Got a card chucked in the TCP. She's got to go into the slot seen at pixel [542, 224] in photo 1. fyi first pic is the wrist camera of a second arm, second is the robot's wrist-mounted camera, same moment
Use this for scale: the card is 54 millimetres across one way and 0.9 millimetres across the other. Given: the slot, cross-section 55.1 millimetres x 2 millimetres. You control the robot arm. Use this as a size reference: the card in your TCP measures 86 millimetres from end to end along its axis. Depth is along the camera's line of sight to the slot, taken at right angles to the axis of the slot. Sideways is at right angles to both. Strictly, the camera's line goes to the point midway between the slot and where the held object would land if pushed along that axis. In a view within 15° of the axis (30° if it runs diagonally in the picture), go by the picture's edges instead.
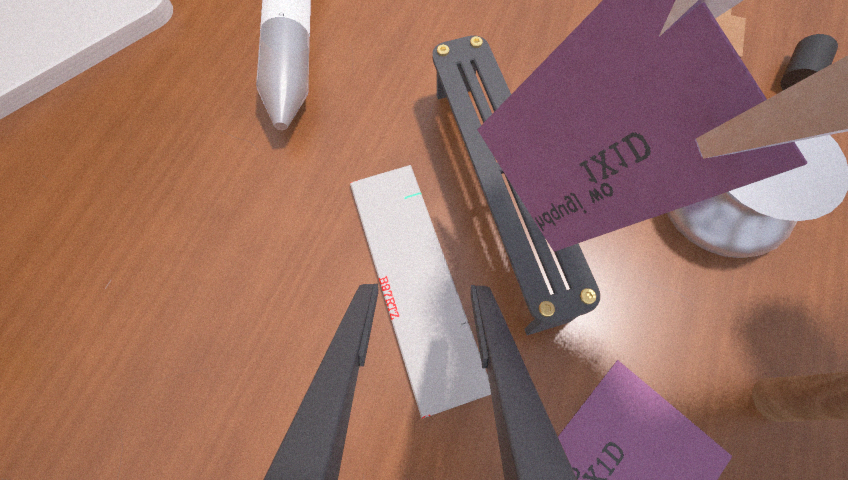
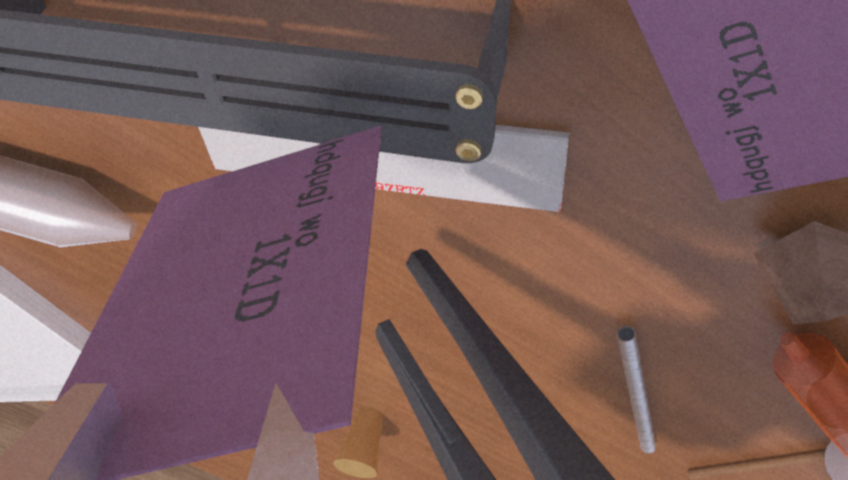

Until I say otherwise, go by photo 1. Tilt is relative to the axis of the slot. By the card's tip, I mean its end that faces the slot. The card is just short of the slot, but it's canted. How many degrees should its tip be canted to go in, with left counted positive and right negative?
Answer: -21.3°
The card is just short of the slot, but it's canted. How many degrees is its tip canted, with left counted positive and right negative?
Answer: +21.3°
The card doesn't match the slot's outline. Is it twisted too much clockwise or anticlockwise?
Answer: anticlockwise
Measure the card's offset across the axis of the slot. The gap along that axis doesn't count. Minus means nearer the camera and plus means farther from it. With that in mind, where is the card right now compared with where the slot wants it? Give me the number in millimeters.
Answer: +1.6 mm
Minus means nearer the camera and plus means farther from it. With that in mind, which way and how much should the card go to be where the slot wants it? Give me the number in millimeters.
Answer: -1.6 mm
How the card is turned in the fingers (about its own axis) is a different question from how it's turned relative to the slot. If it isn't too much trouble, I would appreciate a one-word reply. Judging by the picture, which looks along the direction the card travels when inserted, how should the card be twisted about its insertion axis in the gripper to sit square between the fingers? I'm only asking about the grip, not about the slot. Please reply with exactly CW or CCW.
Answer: CW
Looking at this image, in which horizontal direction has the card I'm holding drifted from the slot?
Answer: To the left.
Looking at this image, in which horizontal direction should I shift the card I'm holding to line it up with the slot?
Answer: To the right.
